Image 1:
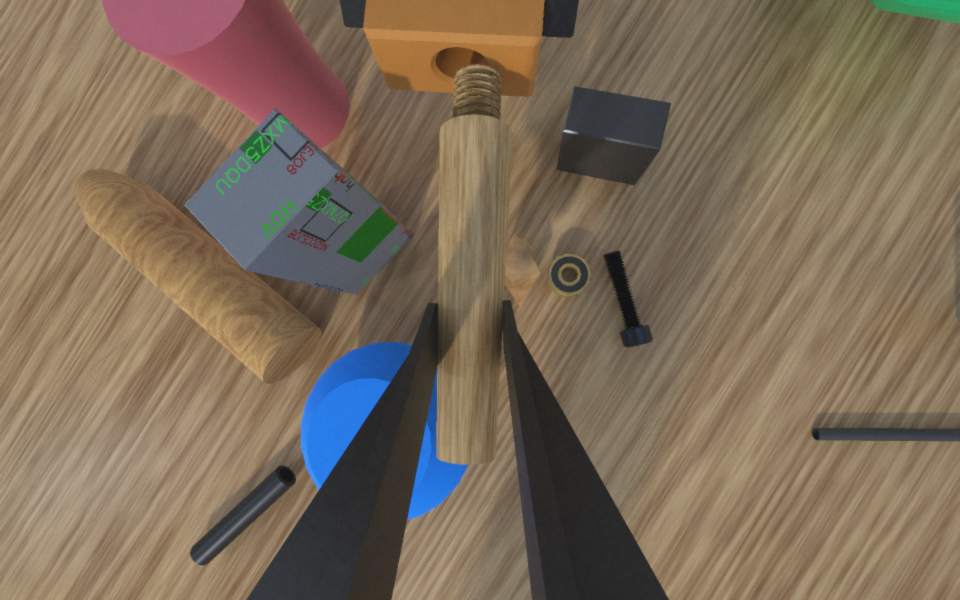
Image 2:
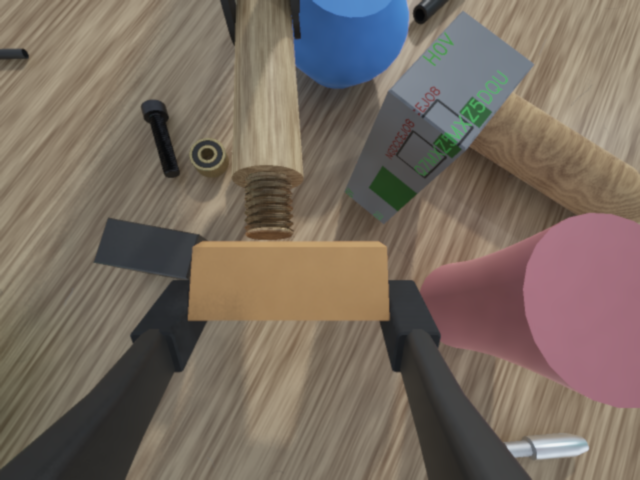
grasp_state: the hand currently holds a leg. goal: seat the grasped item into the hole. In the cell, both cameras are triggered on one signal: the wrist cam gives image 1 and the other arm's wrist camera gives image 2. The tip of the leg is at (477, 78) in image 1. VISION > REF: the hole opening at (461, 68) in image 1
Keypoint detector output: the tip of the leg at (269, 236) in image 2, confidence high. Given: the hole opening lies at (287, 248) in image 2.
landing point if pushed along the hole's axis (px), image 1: (478, 67)
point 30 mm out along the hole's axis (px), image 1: (453, 154)
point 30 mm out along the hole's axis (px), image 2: (289, 160)
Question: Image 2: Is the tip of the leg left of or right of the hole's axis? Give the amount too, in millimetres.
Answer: left, 5.9 mm
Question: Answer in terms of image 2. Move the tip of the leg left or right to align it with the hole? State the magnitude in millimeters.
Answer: right, 5.9 mm
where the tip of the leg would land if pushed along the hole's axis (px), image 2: (269, 247)
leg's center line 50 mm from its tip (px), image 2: (266, 95)
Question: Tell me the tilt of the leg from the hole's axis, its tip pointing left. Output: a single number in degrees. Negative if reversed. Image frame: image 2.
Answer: -3
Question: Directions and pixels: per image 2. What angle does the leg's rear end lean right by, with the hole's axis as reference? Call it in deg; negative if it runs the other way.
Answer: -3
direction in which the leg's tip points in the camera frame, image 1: [0.03, -0.99, 0.10]
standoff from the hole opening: 3.8 mm
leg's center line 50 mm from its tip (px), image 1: (473, 226)
